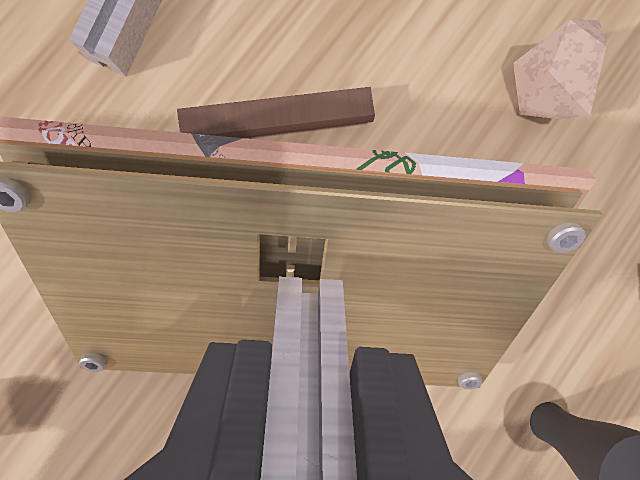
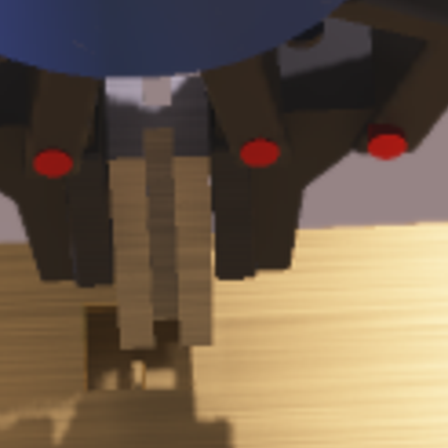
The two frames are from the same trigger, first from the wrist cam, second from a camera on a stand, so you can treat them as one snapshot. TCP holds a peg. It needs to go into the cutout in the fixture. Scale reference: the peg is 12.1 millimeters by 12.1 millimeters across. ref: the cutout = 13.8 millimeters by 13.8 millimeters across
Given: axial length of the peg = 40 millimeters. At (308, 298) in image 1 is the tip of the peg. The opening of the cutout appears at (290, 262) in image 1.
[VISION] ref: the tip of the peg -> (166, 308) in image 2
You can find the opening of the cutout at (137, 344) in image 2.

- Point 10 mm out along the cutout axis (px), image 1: (288, 297)
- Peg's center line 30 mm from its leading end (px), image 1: (306, 464)
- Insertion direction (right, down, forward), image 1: [0.00, -0.64, 0.76]
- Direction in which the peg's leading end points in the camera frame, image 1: [-0.01, -0.67, 0.74]
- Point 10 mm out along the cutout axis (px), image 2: (134, 298)
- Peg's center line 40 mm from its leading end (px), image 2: (157, 117)
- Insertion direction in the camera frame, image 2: [0.04, 0.50, 0.87]
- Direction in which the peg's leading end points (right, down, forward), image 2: [0.03, 0.47, 0.88]
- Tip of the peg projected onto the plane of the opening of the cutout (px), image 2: (168, 349)
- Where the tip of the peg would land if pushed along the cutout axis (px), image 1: (309, 267)
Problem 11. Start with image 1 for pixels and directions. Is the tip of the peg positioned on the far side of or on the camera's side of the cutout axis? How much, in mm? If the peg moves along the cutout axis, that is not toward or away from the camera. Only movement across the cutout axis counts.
Far side, 1 mm
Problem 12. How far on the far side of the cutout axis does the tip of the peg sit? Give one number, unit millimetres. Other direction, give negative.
+1
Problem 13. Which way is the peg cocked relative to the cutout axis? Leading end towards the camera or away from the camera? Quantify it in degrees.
Towards, 2°
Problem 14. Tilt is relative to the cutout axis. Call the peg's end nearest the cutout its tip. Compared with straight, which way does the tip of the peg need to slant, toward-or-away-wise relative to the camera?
Away from the camera
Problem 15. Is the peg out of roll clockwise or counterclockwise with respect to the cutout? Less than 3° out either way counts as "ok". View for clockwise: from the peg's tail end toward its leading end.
ok
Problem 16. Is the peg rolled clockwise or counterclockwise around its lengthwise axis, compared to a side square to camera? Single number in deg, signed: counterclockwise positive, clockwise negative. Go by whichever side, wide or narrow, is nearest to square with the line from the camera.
-4
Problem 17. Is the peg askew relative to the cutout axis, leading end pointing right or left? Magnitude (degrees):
0°
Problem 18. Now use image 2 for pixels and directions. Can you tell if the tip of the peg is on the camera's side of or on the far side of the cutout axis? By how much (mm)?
Camera's side, 1 mm
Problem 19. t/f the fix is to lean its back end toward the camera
false
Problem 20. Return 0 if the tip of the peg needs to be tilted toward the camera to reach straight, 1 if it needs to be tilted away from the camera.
0
